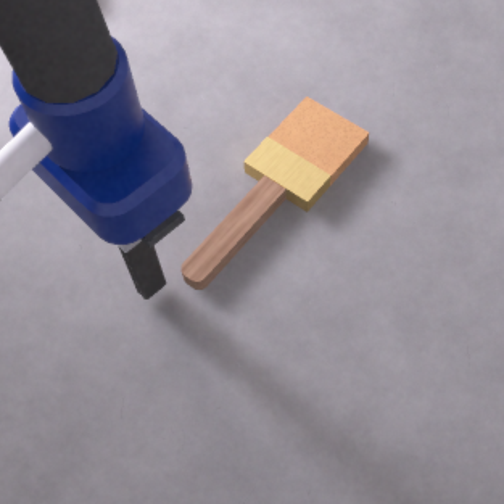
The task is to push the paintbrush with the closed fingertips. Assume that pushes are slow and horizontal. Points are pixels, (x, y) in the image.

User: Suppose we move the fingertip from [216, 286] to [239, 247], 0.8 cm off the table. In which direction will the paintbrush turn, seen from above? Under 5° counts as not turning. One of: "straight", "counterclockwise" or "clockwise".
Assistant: straight
